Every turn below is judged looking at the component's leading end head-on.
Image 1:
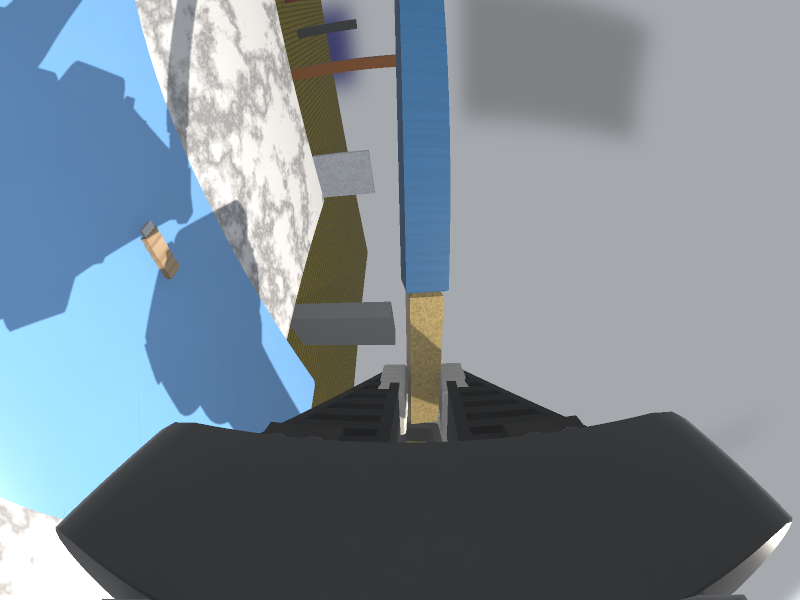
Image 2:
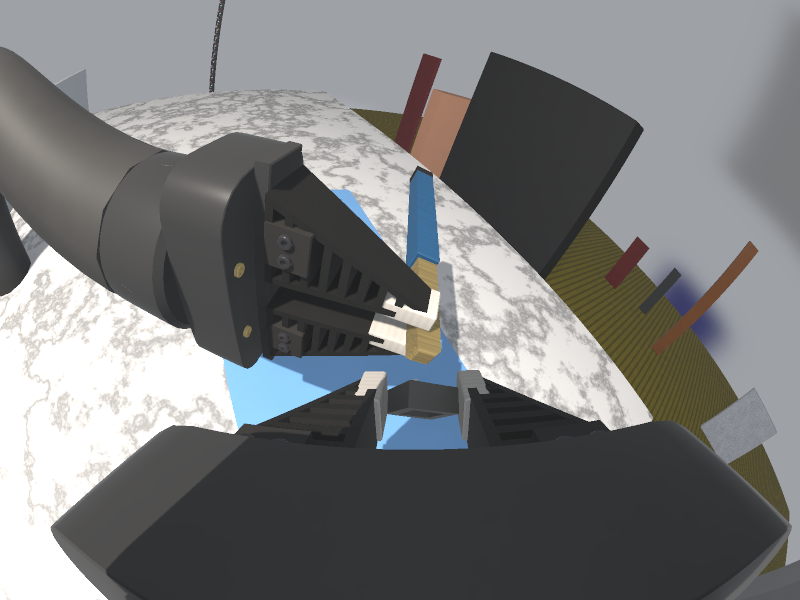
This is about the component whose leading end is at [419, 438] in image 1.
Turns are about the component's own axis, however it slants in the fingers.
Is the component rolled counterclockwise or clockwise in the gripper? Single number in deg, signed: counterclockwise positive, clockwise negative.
28

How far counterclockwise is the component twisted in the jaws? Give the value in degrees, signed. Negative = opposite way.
28
